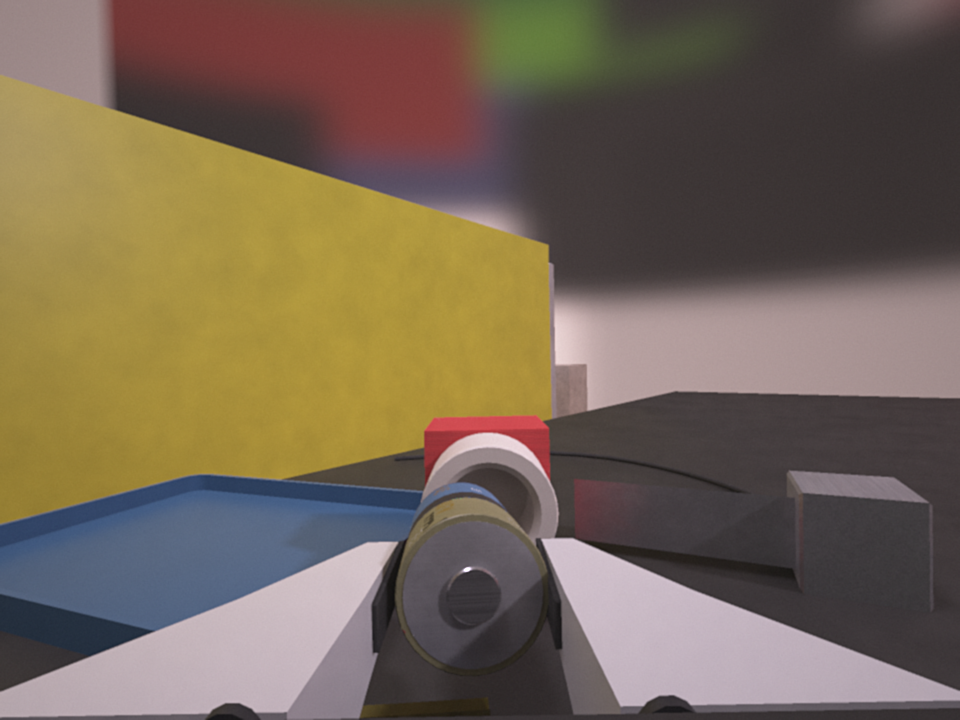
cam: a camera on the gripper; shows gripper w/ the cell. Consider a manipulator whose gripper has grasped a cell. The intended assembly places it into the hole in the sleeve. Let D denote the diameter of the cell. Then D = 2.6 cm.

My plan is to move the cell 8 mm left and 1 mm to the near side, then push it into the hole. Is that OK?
No. That move goes the wrong way. Swing the cell's back end 4.6 degrees left and 8.3 degrees to the far side, pivoting on its leading end. Shift the cell 8 mm right and 1 mm to the near side. Then push it straight in.
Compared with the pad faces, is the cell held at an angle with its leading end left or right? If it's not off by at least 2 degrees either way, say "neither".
Left
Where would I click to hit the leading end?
(460,532)
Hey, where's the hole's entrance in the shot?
(488,515)
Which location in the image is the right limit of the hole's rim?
(534,516)
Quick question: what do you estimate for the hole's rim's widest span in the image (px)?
92 px
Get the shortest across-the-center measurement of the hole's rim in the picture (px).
90 px
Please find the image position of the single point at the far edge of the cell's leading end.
(458,583)
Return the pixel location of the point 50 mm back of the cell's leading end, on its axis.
(473,594)
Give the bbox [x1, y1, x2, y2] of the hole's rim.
[443, 469, 534, 560]
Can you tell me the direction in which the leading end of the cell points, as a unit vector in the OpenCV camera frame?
[-0.08, 0.13, 0.99]
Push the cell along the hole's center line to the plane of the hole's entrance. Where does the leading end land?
(461,516)
